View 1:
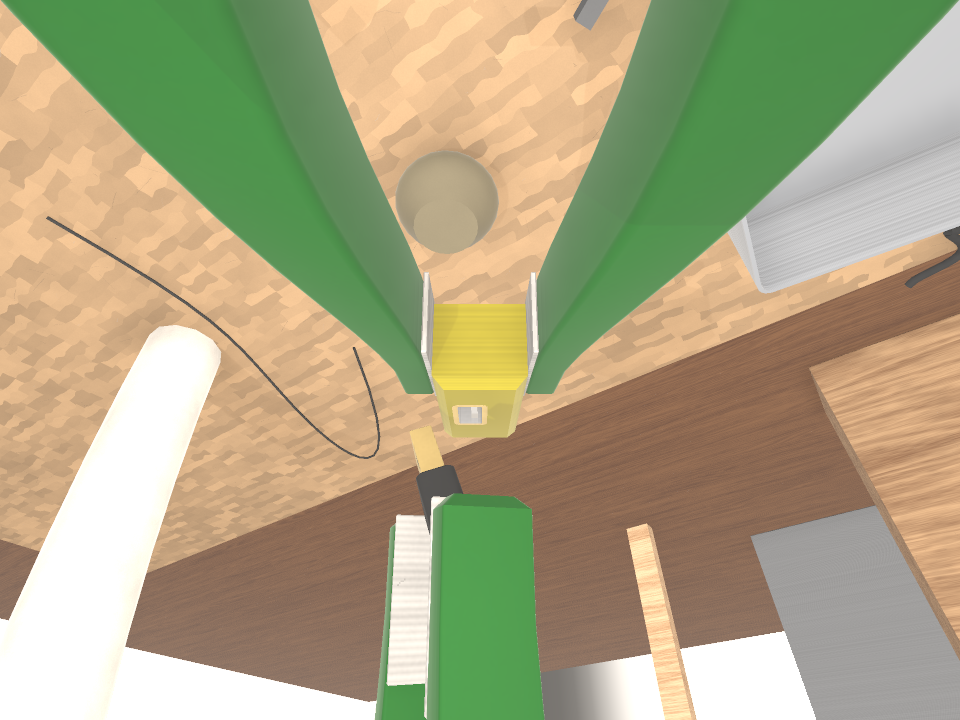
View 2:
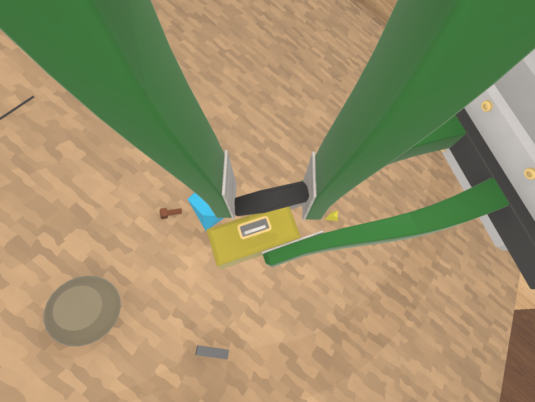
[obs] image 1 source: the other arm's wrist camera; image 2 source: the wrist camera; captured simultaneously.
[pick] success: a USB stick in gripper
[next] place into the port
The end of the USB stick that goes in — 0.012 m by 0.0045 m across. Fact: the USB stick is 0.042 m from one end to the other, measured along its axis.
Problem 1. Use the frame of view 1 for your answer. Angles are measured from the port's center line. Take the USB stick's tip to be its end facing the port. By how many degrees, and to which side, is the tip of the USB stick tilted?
17° to the left

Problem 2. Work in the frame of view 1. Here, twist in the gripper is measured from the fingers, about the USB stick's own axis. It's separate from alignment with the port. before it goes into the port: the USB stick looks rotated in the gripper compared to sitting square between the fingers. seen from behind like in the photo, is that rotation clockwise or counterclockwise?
counterclockwise

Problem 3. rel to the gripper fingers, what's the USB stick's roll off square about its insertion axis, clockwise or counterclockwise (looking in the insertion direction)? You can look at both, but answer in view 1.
counterclockwise

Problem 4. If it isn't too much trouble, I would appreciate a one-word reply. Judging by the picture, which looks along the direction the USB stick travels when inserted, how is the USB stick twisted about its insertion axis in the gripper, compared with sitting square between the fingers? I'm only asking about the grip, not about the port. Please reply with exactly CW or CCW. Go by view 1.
CCW

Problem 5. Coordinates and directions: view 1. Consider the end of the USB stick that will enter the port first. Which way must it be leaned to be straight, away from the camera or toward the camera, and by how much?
Toward the camera, 23°

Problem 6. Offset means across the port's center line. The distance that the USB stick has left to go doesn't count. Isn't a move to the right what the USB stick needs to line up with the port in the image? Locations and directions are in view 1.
Yes

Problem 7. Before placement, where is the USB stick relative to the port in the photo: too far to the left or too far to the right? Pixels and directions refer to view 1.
It's too far to the left.

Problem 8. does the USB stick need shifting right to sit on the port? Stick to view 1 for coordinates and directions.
yes

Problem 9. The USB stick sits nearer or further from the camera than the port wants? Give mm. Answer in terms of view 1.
Further, 2.2 mm.

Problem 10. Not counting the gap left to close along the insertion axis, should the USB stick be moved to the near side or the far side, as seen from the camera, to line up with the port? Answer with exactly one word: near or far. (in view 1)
near

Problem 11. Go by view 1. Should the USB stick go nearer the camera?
Yes
